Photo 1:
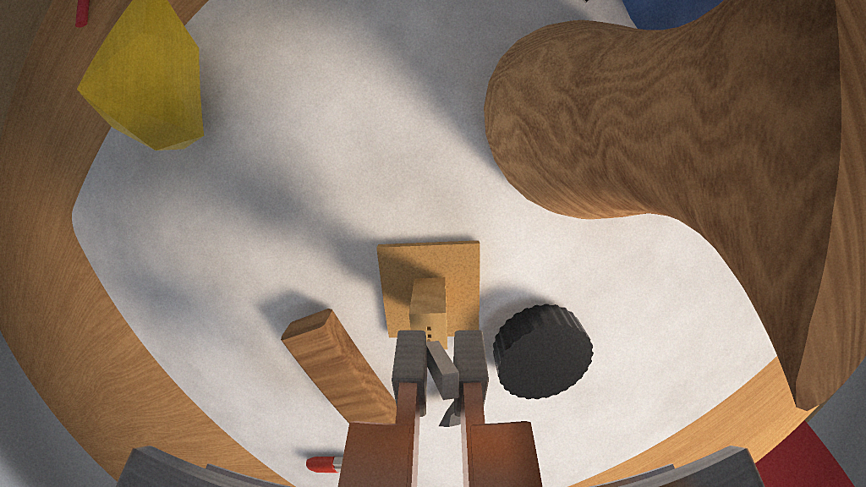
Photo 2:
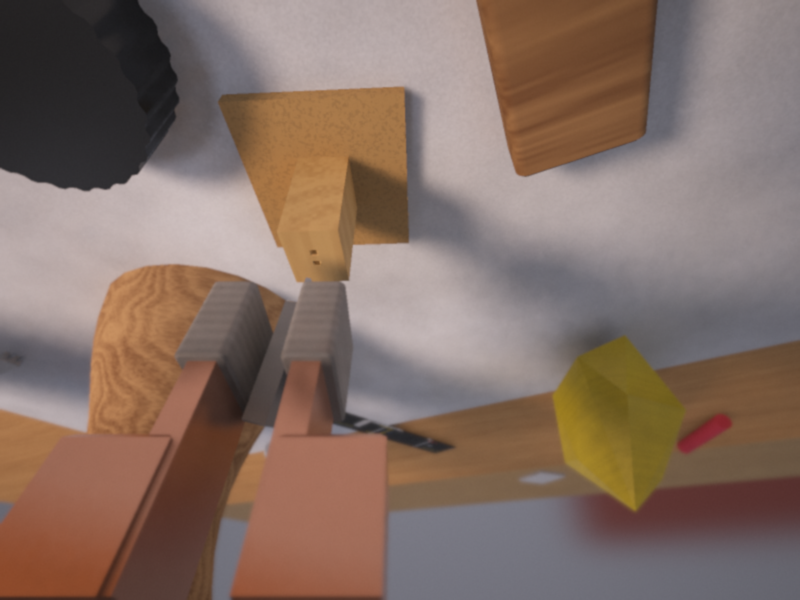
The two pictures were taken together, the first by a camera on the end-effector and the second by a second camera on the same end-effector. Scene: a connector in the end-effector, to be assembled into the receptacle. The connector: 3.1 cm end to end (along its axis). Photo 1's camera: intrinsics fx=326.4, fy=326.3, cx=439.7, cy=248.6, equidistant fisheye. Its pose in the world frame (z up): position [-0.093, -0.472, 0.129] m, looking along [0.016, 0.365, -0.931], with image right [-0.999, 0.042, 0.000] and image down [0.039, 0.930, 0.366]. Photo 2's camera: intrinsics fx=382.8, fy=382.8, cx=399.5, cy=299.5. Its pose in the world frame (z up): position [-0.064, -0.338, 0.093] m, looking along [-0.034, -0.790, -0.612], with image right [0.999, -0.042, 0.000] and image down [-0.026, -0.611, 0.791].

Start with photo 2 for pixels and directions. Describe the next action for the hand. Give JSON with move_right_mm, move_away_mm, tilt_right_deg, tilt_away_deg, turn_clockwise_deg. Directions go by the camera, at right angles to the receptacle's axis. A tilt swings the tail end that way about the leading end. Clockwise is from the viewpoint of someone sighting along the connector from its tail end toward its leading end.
{"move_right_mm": 0.1, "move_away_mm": 0.1, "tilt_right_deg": 8, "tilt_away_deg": -19, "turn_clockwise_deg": -2}
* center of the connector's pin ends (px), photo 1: [428, 345]
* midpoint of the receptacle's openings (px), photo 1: [428, 332]
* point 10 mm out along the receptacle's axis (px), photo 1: [428, 349]
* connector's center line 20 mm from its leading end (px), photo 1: [441, 369]
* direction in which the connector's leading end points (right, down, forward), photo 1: [-0.23, -0.09, 0.97]
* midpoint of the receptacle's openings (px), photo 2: [315, 258]
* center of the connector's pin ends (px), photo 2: [310, 282]
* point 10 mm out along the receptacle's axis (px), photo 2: [309, 292]
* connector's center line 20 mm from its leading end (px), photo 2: [279, 371]
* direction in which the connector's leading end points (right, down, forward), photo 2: [0.23, -0.91, 0.35]
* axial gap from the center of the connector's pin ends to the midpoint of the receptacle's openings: 0.74 cm
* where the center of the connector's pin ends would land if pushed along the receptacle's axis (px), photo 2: [315, 257]
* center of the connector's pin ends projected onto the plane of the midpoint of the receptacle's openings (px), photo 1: [428, 332]
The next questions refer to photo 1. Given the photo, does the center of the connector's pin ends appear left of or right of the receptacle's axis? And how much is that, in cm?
0.00 cm
